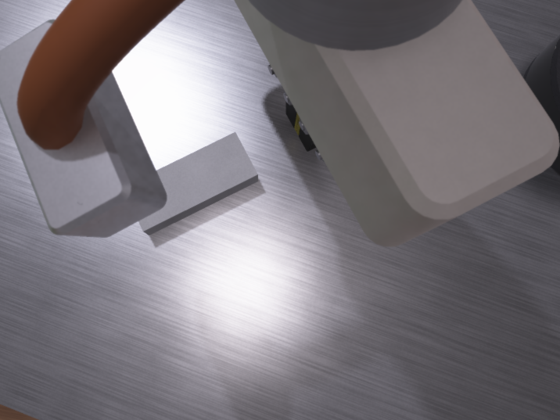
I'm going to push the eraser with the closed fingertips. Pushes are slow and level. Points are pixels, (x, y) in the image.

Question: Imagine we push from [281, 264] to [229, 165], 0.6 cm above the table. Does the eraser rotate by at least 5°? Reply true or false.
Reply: true
